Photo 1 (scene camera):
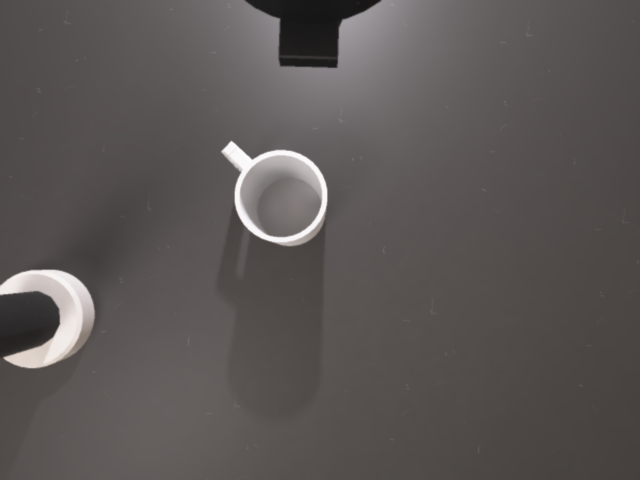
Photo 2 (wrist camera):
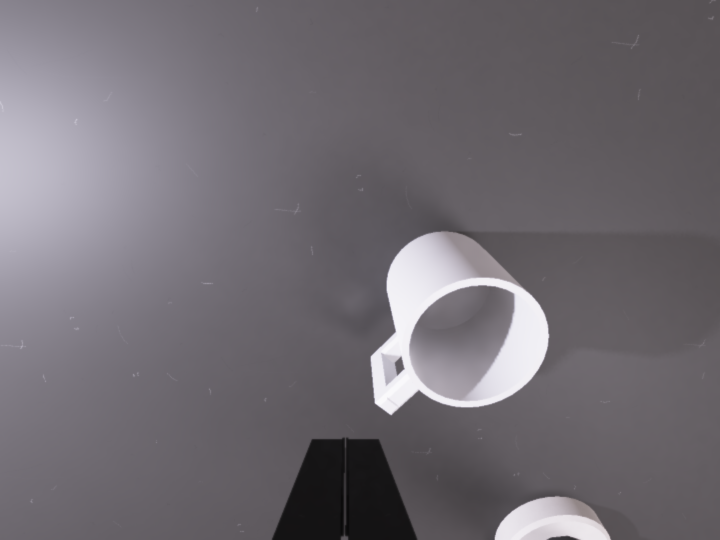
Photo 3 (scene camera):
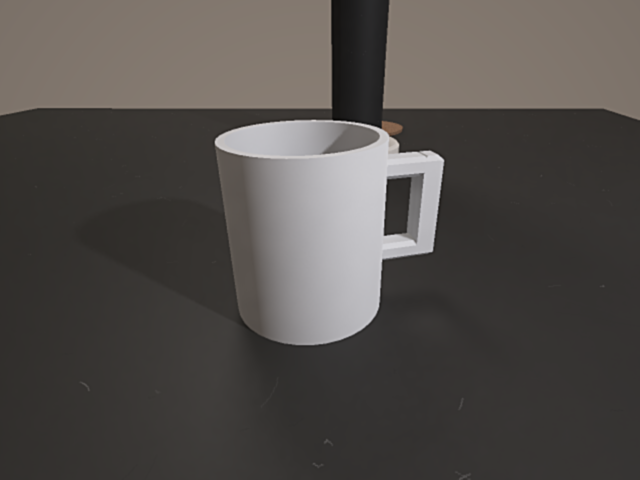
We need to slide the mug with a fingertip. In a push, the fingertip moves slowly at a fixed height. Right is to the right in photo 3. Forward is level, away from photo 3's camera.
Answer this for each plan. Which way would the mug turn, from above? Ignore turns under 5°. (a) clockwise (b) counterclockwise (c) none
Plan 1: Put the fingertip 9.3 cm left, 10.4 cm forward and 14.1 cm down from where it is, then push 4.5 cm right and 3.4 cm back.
c
